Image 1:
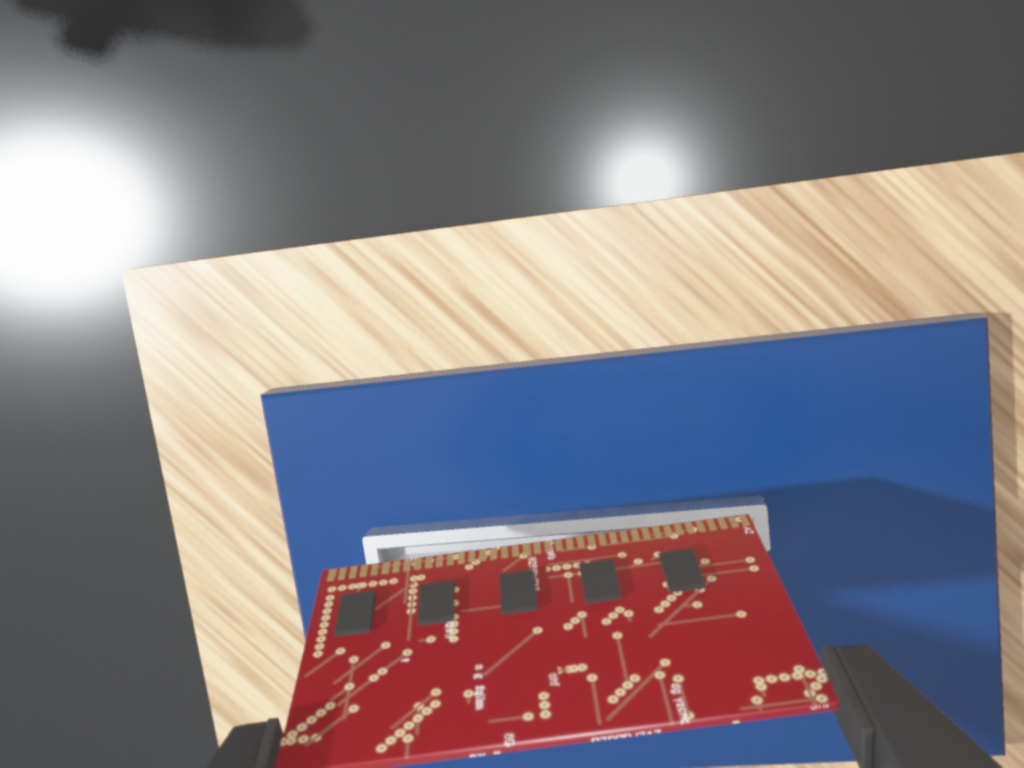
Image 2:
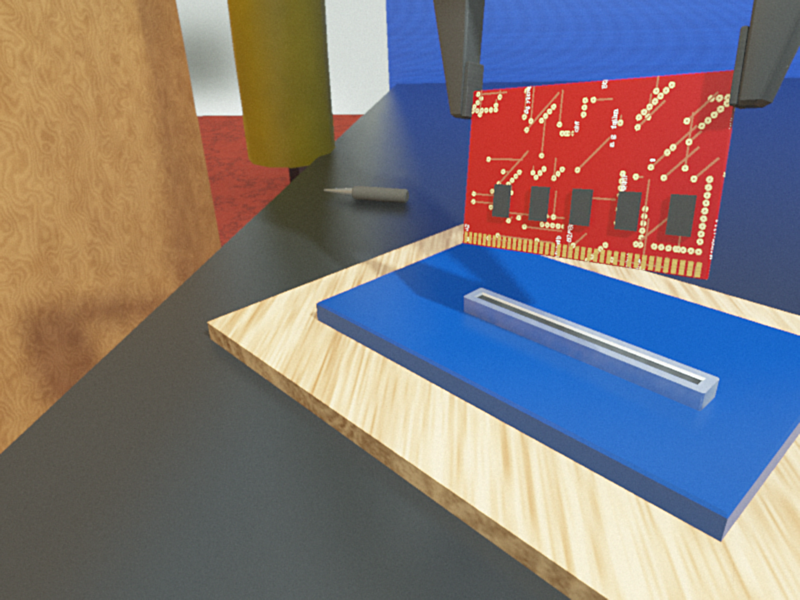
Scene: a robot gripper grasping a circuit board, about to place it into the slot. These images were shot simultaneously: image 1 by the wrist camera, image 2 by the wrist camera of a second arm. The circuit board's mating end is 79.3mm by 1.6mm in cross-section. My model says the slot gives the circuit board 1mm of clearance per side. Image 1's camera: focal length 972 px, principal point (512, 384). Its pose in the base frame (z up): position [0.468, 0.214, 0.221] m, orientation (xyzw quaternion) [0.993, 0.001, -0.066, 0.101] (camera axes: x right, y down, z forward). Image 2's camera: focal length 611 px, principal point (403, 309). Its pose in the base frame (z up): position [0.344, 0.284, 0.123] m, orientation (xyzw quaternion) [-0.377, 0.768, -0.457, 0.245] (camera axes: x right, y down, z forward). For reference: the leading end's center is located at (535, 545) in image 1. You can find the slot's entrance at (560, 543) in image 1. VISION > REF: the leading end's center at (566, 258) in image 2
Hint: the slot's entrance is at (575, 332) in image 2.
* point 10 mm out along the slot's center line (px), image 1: (556, 561)
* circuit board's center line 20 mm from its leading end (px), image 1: (542, 613)
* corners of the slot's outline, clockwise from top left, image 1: (379, 550), (751, 521), (752, 537), (381, 565)
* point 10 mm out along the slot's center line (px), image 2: (578, 305)
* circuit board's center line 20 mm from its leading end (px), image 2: (573, 188)
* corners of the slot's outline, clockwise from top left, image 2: (476, 296), (482, 293), (703, 378), (697, 383)
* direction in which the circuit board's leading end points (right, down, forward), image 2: [-0.05, 0.98, 0.21]
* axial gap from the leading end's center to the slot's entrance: 29.8 mm
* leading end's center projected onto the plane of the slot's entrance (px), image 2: (557, 346)
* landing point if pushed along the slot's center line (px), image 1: (550, 494)

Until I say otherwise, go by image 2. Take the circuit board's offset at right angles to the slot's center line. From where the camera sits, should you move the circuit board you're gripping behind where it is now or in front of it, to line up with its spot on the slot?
Behind

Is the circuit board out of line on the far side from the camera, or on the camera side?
On the camera side, 10.2 mm.

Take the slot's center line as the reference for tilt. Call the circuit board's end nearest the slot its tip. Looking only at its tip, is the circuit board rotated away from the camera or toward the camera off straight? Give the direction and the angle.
Toward the camera, 16°

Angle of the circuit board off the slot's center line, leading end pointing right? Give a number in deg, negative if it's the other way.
0

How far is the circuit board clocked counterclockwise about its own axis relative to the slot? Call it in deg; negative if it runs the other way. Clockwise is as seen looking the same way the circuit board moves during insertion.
-1

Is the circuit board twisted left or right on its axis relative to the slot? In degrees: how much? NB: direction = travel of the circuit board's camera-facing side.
1° left

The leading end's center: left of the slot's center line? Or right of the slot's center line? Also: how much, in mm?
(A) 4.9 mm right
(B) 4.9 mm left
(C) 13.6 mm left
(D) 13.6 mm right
B

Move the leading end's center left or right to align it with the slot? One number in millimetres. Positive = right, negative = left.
4.9

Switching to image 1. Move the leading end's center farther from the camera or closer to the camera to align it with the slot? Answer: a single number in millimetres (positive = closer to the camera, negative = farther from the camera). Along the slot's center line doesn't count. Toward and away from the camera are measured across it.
-10.2

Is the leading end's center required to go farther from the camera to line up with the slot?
yes
